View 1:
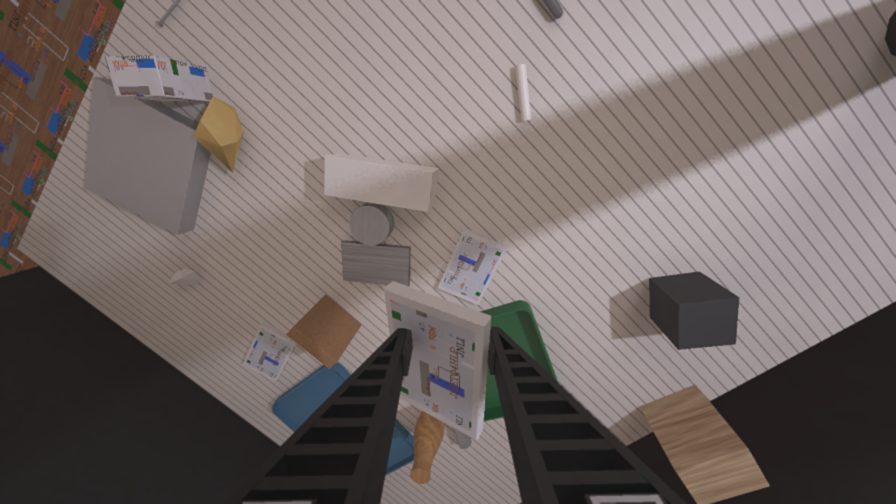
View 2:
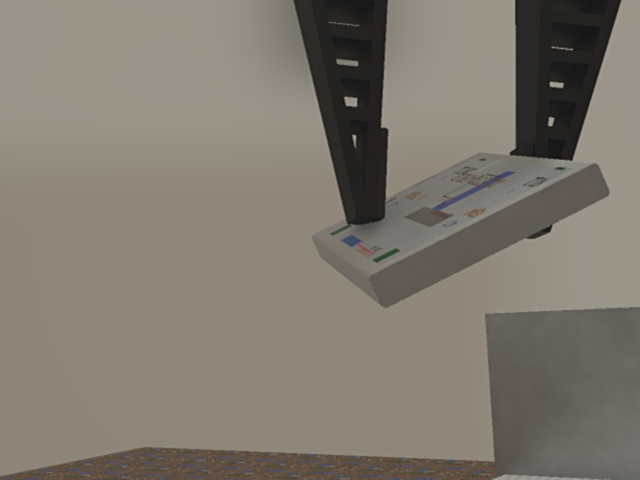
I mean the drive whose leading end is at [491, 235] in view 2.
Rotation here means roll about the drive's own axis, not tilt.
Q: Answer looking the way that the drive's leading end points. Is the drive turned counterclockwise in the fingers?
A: no

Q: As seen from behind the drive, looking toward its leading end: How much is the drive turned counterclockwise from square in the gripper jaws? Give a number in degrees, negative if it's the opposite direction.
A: -31

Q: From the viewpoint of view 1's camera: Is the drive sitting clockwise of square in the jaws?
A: yes

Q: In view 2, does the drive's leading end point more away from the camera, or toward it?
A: toward

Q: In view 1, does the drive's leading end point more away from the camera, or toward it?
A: away
